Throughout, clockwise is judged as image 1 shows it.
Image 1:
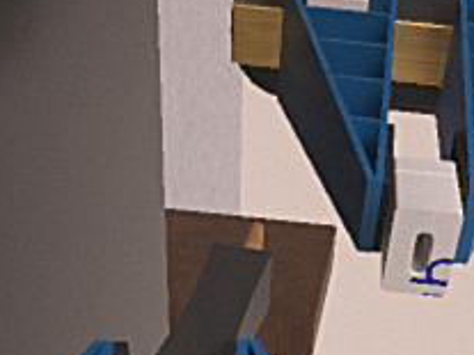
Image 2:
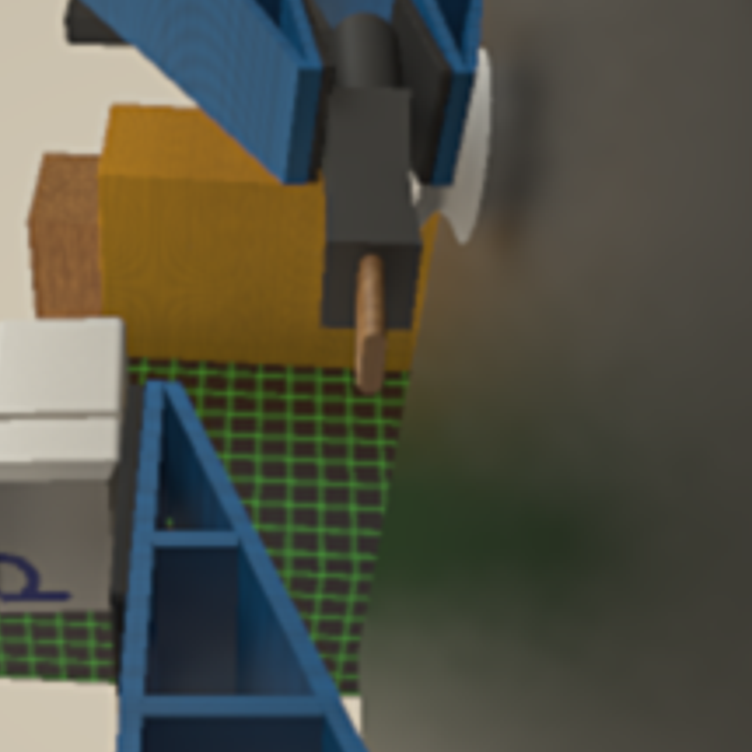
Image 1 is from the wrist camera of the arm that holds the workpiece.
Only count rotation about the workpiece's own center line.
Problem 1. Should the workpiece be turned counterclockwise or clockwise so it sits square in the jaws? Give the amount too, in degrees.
Counterclockwise, 5 deg
